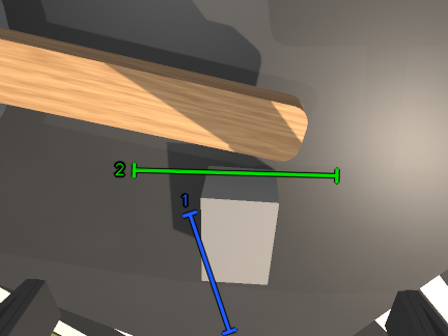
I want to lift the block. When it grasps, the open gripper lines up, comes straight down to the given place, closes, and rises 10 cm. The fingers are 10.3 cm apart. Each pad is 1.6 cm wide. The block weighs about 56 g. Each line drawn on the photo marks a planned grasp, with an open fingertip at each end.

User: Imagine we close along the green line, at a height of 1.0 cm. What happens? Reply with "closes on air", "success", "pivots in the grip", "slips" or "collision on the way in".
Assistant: success
